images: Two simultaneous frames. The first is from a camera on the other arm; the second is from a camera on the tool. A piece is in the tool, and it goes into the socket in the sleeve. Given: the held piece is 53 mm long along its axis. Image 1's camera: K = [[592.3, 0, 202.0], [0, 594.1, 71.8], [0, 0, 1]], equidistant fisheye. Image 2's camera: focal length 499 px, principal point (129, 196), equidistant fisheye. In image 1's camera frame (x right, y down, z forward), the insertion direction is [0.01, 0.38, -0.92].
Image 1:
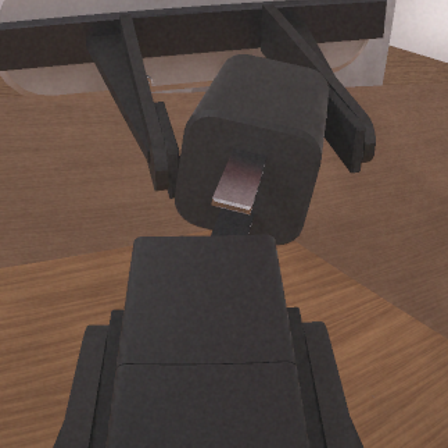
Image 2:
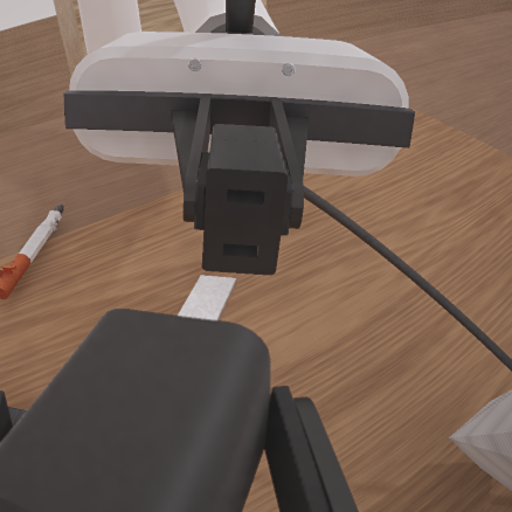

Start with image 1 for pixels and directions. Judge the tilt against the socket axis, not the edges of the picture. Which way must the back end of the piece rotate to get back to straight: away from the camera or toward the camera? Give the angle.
Toward the camera, 3°

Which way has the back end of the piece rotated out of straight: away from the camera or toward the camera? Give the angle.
Away from the camera, 3°

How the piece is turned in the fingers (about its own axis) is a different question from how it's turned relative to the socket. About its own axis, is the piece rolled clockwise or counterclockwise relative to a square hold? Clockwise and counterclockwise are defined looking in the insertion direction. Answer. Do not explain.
Counterclockwise

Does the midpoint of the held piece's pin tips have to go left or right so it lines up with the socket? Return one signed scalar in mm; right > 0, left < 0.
-3

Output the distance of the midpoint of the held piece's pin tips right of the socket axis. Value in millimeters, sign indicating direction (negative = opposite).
3

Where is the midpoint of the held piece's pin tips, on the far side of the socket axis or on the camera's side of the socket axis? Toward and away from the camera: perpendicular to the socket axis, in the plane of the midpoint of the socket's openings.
Far side

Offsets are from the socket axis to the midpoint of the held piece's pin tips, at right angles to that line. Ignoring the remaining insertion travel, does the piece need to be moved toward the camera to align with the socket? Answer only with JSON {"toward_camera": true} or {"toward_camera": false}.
{"toward_camera": true}

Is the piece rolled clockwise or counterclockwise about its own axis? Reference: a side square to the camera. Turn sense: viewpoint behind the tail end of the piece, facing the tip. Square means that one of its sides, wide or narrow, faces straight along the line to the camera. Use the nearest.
Clockwise

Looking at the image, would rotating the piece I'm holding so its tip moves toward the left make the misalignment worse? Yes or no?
Yes

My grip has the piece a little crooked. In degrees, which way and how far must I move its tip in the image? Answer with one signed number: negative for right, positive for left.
-14°

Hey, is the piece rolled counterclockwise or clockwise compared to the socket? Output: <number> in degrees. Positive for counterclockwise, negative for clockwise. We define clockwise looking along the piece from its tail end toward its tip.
9
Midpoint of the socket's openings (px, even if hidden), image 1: (205, 310)
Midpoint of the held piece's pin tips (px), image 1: (224, 239)
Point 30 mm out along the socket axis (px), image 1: (203, 182)
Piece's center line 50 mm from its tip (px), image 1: (267, 115)
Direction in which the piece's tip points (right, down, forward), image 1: [-0.24, 0.33, -0.91]
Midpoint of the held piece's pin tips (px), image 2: (222, 308)
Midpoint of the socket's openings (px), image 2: (243, 224)
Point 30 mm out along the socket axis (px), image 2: (243, 312)
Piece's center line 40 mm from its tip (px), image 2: (125, 495)
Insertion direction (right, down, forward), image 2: [0.19, -0.41, 0.89]
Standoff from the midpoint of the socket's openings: 22 mm
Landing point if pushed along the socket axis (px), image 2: (226, 247)
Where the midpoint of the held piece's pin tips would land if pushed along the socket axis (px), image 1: (230, 339)

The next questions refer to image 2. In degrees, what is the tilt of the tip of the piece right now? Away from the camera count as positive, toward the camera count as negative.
-2°
